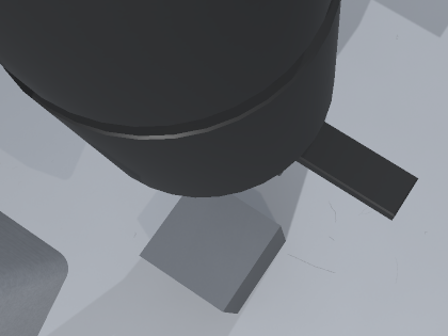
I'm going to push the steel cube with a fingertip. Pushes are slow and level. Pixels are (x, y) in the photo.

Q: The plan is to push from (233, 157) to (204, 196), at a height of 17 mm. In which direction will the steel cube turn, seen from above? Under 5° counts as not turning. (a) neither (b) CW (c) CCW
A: c
